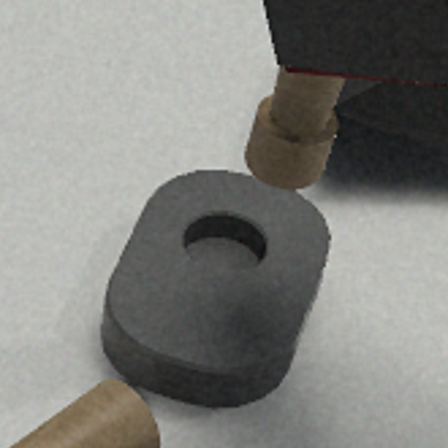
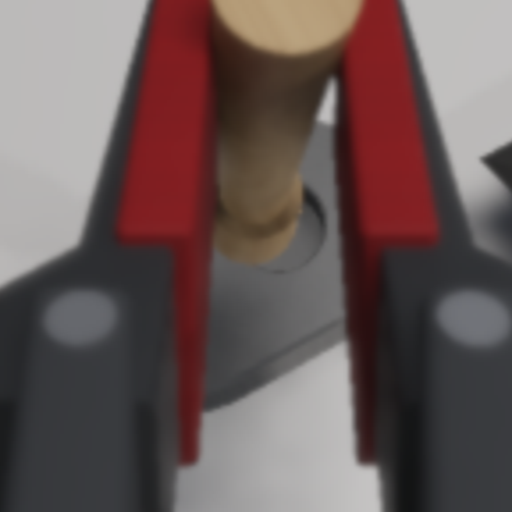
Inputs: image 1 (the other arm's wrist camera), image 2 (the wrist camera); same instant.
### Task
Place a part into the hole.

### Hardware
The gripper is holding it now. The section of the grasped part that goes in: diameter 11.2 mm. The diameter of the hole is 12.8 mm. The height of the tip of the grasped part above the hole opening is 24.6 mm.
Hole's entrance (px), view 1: (224,241)
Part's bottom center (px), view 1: (282,164)
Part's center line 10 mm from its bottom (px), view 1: (300,108)
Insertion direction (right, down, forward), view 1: [-0.02, 0.64, 0.77]
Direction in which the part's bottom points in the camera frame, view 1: [-0.10, 0.66, 0.74]
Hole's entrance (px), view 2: (278,222)
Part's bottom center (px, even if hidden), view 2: (249,217)
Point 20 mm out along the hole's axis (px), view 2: (277,157)
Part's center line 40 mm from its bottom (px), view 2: (275,58)
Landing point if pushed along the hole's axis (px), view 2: (253,294)
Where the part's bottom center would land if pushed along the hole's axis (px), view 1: (255,285)

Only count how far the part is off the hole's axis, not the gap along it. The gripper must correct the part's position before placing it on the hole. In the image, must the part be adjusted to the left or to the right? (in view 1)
To the left

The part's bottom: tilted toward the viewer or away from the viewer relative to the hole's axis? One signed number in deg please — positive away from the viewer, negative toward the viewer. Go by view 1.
-3

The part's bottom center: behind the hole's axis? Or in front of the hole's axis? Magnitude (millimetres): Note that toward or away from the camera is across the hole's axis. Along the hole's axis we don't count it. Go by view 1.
In front, 8.2 mm

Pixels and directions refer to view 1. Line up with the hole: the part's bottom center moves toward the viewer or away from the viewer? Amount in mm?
Away, 8.2 mm
